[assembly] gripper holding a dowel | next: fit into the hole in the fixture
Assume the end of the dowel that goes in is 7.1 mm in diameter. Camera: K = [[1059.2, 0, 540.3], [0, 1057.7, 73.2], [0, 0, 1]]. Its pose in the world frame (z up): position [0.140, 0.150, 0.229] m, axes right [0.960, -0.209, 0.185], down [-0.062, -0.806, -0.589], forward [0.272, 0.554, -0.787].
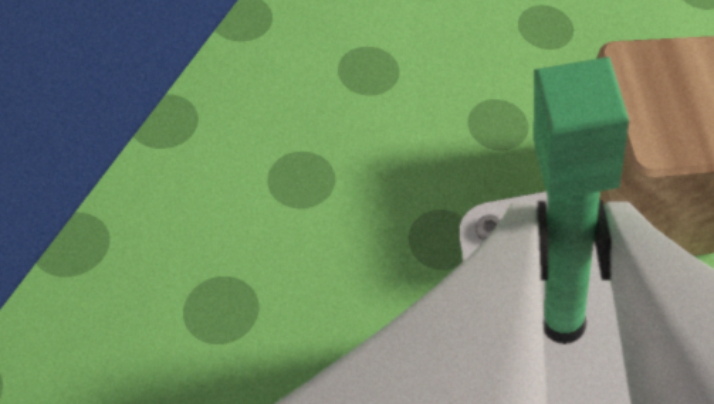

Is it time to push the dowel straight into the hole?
Yes. It's lined up and straight, so guide it straight in.
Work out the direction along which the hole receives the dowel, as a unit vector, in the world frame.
[0.18, 0.00, -0.98]
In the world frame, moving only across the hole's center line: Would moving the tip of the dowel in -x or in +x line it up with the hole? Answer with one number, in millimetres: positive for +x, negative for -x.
+0.1
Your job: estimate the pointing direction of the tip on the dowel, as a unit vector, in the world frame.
[0.18, 0.00, -0.98]
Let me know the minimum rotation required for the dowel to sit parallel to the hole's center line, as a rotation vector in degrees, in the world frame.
[0, 0, 0]
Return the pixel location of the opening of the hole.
(564, 322)
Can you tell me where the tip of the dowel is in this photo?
(564, 312)
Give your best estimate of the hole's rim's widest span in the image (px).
46
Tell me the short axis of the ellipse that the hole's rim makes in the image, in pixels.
43
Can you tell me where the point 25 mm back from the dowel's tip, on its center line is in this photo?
(569, 248)
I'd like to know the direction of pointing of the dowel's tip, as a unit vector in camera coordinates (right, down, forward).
[-0.01, 0.57, 0.82]
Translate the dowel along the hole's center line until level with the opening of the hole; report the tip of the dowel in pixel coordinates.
(563, 322)
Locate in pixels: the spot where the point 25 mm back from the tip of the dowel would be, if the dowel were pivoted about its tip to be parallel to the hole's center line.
(569, 248)
